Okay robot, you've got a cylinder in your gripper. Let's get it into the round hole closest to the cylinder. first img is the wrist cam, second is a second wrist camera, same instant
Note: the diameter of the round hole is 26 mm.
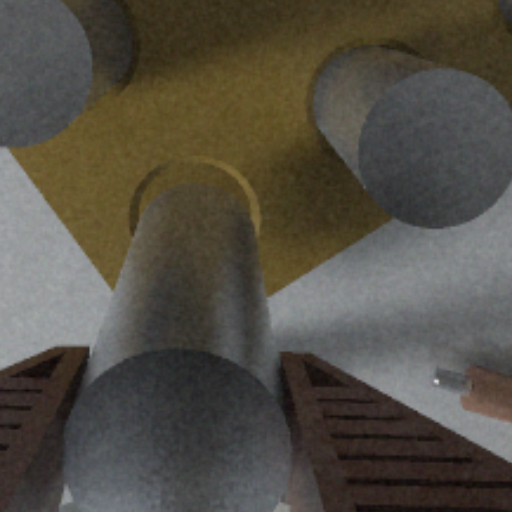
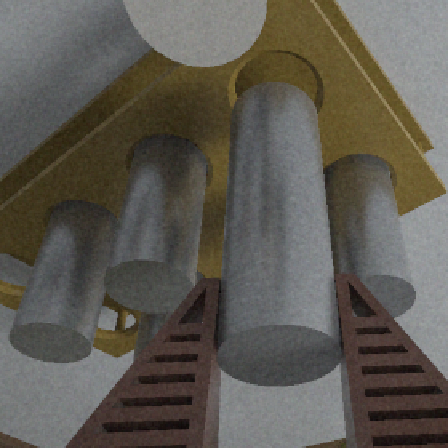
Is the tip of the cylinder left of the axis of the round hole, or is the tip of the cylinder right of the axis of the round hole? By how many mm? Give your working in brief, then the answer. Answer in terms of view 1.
Leading end at x=195, y=241, round hole at x=194, y=219
Gap along the axis ≈ 13.9 mm
Pushed straight in, it lands at x=197, y=222
Its miss has a component of 3.1 px right
Scale that way ≈ 4.43 px/mm
Offset = 3.1 / 4.43 = 0.7 mm
=> 0.7 mm right
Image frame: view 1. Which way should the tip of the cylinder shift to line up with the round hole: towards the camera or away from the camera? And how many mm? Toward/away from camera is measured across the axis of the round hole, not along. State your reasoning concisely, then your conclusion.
View 1: leading end at x=195, y=241, round hole at x=194, y=219
View 2: leading end at x=274, y=120, round hole at x=276, y=95
Let g be the gap along the axis, d the offset away from view 1's camera, and s the offset to the right in view 1
s ≈ 0.7 mm
In view 1 it looks 4.5 mm out along the axis: 0.28 g + 0.96 d - 0.01 s = 4.5
In view 2 it looks 7.0 mm out along the axis: 0.54 g - 0.84 d - 0.02 s = 7.0
Solving: g = 14.0 mm, d = 0.6 mm
=> 0.6 mm towards
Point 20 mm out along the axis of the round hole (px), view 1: x=191, y=247
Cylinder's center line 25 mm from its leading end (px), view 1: x=192, y=283
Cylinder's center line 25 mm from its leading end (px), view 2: x=275, y=177
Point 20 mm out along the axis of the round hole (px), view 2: x=277, y=135
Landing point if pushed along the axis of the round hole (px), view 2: x=274, y=93
